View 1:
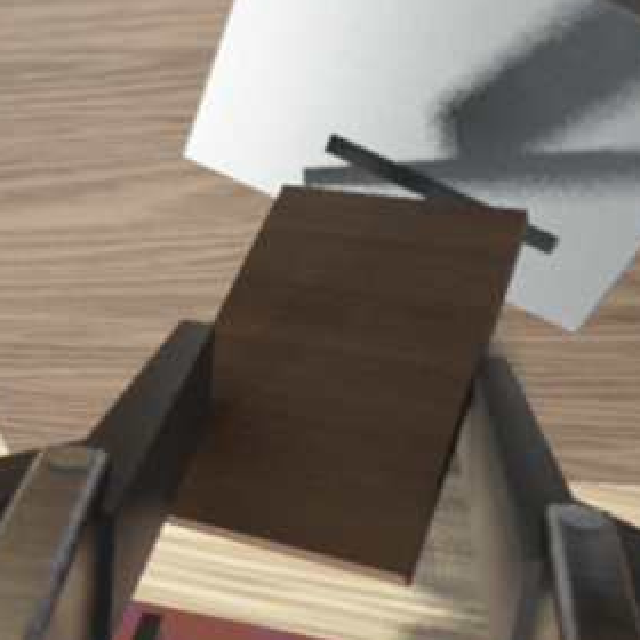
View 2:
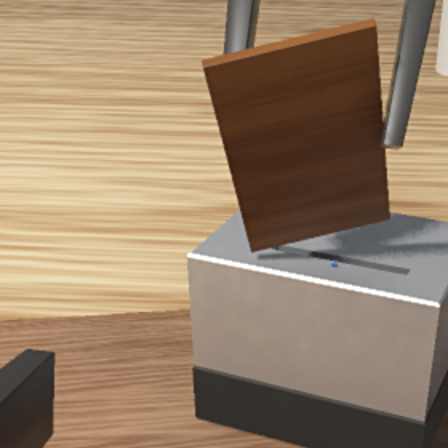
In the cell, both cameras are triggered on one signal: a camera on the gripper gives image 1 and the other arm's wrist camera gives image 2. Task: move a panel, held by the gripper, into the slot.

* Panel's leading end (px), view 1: [401, 202]
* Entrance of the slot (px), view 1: [443, 195]
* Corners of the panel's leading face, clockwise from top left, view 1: [283, 183], [527, 208], [529, 223], [288, 196]
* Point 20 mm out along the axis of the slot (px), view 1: [428, 262]
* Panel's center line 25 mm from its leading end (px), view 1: [350, 323]
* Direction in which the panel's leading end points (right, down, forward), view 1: [0.33, -0.81, 0.48]
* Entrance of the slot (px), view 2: [339, 259]
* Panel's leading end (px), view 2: [319, 232]
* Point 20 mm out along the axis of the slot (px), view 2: [342, 197]
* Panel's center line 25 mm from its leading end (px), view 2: [308, 166]
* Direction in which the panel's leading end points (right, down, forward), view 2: [0.15, 0.59, 0.79]
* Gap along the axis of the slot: 7.5 mm
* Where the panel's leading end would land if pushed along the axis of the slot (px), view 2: [318, 255]
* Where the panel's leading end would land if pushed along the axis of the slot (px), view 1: [407, 179]
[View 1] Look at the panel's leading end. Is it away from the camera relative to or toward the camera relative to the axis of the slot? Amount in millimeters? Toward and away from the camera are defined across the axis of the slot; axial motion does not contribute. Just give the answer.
1.4 mm toward
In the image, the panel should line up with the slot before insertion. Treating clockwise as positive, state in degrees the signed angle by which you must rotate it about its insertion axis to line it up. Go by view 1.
+31°
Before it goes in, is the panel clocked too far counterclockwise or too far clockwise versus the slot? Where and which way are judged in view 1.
counterclockwise
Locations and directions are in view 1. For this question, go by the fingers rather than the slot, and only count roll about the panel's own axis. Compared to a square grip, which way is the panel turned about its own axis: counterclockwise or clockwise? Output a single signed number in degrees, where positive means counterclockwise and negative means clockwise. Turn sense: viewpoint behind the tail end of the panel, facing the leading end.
+18
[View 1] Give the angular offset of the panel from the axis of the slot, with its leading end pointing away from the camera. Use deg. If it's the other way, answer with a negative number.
-19
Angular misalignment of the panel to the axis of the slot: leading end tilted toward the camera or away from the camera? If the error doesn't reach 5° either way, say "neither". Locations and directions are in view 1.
Toward
